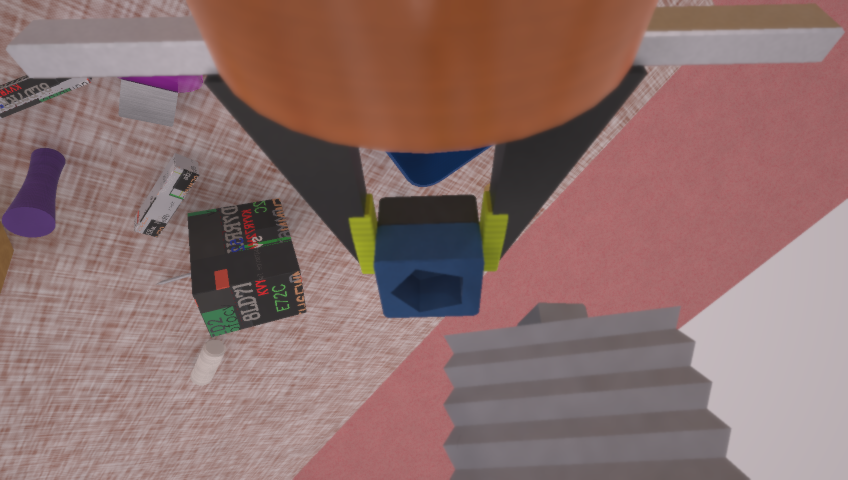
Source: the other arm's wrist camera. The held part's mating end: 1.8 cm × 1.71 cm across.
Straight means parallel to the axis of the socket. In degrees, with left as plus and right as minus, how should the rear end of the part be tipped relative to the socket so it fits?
-2°
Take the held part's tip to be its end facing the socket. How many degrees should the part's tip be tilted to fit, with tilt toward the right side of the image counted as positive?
-2°
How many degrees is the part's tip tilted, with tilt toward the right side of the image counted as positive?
2°
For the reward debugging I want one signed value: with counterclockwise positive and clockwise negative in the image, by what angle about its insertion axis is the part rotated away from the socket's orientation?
16°
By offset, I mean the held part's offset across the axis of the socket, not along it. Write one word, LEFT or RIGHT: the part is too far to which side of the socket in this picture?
RIGHT
